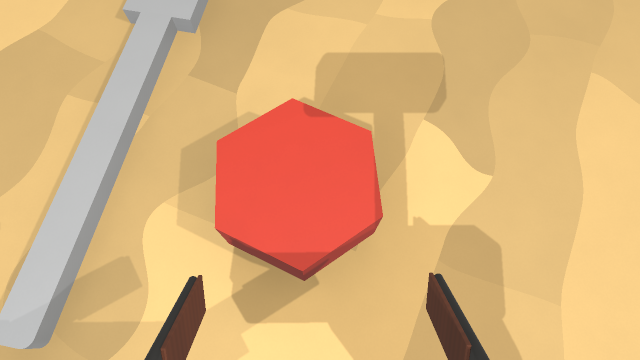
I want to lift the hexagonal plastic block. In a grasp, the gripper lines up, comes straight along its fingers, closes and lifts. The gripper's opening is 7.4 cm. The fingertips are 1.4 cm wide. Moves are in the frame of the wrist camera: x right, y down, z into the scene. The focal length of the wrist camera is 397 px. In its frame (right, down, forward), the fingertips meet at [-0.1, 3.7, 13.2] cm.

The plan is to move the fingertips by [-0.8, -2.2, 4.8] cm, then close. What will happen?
It's held firmly, and lifts cleanly.

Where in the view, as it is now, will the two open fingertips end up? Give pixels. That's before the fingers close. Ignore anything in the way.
[218, 213] and [381, 212]

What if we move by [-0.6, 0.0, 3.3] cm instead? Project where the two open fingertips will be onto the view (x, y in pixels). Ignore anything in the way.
[212, 270] and [391, 268]
